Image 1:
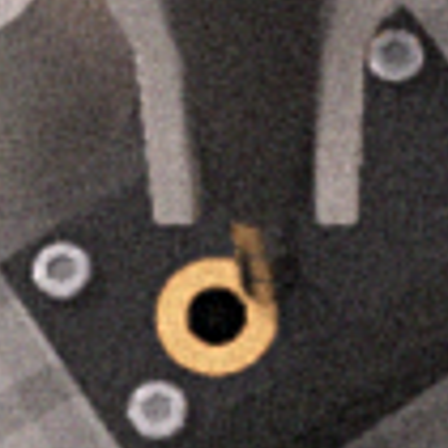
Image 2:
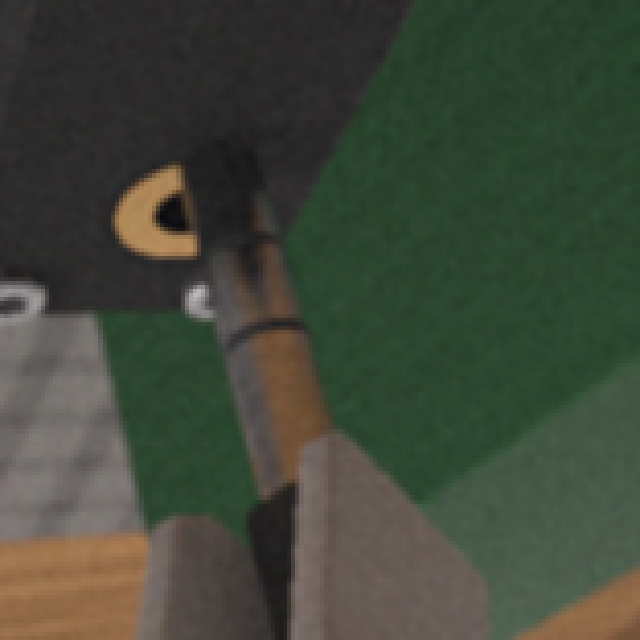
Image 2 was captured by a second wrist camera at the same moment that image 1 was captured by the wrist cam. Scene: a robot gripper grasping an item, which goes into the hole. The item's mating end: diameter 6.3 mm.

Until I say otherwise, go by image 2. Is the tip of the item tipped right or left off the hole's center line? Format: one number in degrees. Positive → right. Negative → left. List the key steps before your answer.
Tip at (215, 159)
20 mm back along its center line: (277, 384)
If it were straight, that would be at (279, 385)
The difference has a component of 1.4 px left
At about 13.99 px/mm, that's 1.4 / 13.99 = 0.1 mm
Its tail end leans asin(0.1 / 20) = 0° that way
Answer: 0
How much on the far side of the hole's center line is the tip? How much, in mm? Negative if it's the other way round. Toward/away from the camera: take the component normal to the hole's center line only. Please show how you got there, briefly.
Image 2: tip at (215, 159), hole at (193, 210)
Image 1: tip at (268, 279), hole at (216, 315)
Let g be the gap along the axis, d the offset away from image 2's camera, and s the offset to the right in image 2
s ≈ 2.8 mm
In image 2 it looks -3.3 mm out along the axis: 0.83 g + 0.56 d - 0.01 s = -3.3
In image 1 it looks 2.5 mm out along the axis: 0.26 g - 0.71 d - 0.66 s = 2.5
Solving: g = 0.2 mm, d = -6.1 mm
Answer: -6.1
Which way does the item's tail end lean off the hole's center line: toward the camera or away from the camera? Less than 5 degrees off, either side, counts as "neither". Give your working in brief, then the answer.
If it were straight, the item would be seen about 55° from end-on
It's seen about 54° from end-on
Its tail end leans 55 - 54 = 1° toward the camera, so its tip points away from the camera
Answer: neither
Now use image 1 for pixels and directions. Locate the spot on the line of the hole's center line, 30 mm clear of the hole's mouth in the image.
(194, 224)
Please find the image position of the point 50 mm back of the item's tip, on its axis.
(251, 72)
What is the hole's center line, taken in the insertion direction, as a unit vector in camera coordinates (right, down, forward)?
[0.00, 0.23, 0.97]
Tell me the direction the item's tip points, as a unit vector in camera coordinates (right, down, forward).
[0.00, 0.25, 0.97]
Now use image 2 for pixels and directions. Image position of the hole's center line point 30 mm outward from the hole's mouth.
(285, 549)
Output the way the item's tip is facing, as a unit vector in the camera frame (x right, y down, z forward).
[-0.26, -0.88, 0.40]
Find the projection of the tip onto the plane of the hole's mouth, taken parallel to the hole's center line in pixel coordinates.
(215, 157)
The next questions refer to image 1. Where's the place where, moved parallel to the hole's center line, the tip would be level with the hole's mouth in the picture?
(268, 279)
